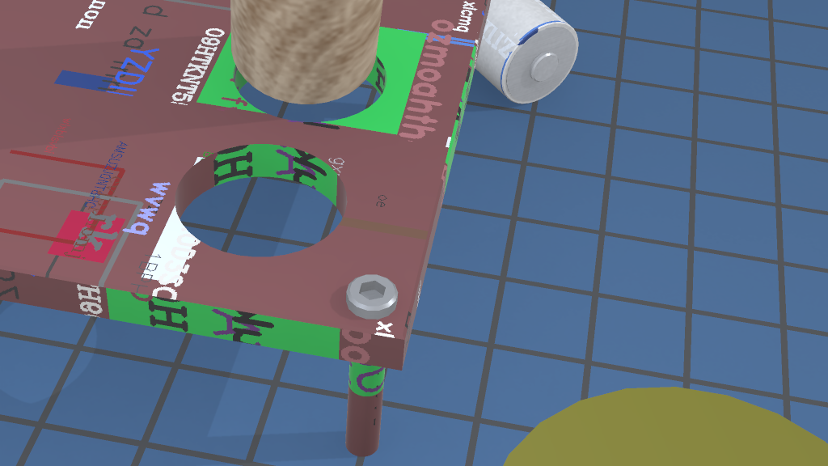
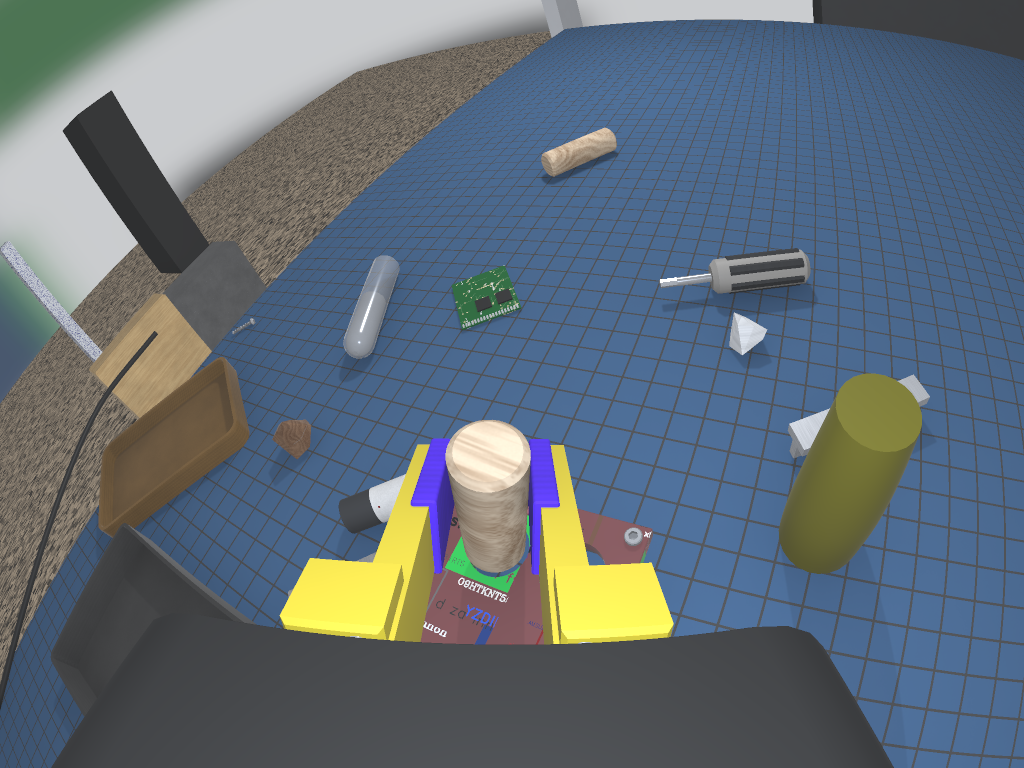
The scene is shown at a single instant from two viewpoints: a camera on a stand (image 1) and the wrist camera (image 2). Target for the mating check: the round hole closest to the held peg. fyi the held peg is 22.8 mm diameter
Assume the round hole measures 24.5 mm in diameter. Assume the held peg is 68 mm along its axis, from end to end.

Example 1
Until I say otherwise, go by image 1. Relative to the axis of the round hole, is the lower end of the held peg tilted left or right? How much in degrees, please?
Left, 2 degrees

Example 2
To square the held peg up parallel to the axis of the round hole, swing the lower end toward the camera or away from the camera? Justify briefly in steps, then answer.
If it were straight, the held peg would be seen about 55° from end-on
It's seen about 39° from end-on
Its top leans 55 - 39 = 16° toward the camera, so its lower end points away from the camera
Final answer: Toward

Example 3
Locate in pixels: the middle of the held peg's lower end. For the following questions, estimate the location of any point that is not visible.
(303, 54)

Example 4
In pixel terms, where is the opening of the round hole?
(310, 74)

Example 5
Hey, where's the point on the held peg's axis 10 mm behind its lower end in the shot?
(306, 12)

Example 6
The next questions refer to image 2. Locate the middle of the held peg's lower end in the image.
(494, 545)

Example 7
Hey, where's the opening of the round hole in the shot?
(498, 547)

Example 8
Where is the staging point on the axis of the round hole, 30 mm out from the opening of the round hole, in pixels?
(472, 513)

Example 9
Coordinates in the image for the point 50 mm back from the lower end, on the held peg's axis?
(490, 483)

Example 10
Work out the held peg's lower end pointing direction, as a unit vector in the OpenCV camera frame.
[0.00, 0.63, 0.78]

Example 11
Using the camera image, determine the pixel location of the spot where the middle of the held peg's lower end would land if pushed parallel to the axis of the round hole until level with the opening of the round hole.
(498, 549)

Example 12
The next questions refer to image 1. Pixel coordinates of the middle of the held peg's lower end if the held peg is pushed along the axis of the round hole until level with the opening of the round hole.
(303, 75)

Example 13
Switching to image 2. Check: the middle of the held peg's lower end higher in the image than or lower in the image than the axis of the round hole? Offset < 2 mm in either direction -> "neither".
neither
